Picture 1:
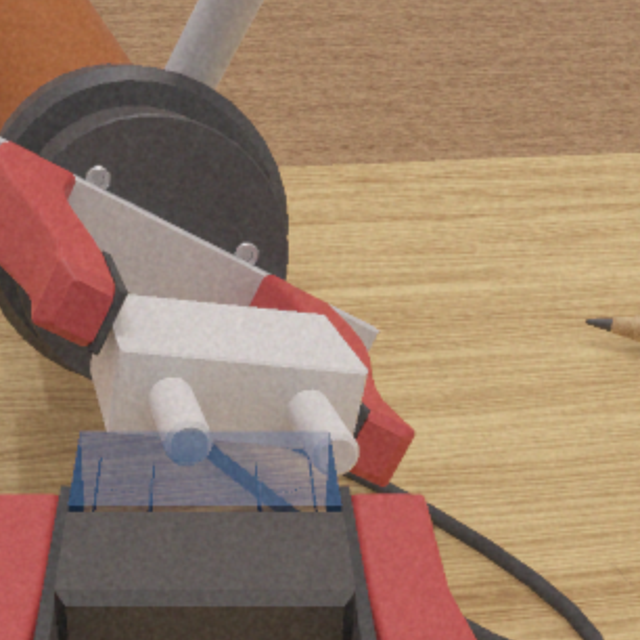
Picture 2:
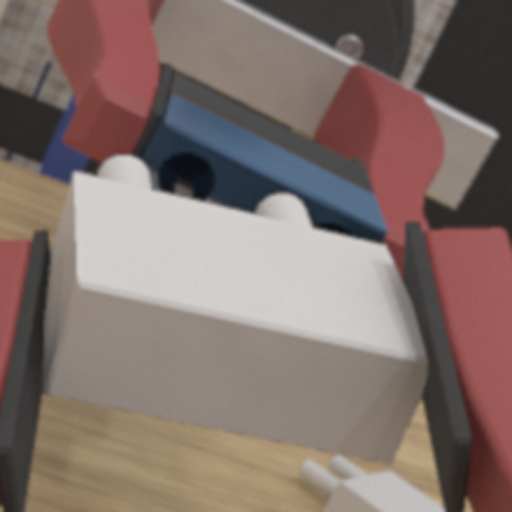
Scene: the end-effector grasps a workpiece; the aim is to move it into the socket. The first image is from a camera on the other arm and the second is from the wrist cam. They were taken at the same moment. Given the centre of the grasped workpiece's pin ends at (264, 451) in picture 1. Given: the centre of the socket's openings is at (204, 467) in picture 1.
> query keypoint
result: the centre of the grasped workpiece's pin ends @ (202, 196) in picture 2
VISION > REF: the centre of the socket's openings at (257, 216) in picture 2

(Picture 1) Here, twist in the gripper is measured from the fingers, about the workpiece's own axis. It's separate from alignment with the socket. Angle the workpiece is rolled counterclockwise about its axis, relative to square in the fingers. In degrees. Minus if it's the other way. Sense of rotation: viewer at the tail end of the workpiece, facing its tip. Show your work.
Across its tip, its midline runs from (165, 443) to (359, 458)
Square in the fingers, that would run from (176, 413) to (347, 486)
So it's rolled about 19° clockwise
Final answer: -19
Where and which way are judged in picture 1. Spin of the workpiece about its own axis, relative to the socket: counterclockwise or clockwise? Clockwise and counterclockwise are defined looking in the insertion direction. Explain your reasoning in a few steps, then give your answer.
Across its tip, its midline runs from (165, 443) to (359, 458)
Matched to the socket, that would run from (164, 459) to (361, 442)
So it's rolled about 10° counterclockwise
Final answer: Counterclockwise
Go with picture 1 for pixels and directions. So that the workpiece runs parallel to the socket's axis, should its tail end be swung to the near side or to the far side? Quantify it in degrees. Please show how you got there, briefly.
Tip at (264, 451)
30 mm back along its center line: (217, 359)
If it were straight, that would be at (255, 338)
The difference has a component of 17.6 px to the far side
At about 6.57 px/mm, that's 17.6 / 6.57 = 2.7 mm
Its tail end leans asin(2.7 / 30) = 5° that way, so its tip points to the near side
Final answer: 5° to the near side
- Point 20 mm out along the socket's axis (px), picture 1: (204, 385)
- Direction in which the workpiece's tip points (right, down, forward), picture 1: [0.18, 0.45, -0.88]
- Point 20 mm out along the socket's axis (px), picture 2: (260, 273)
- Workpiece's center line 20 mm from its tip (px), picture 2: (221, 283)
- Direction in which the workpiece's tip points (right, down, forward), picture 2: [-0.08, -0.46, 0.88]
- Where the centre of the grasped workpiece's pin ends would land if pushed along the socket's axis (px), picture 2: (202, 188)
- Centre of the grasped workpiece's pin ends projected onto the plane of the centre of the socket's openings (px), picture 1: (265, 466)
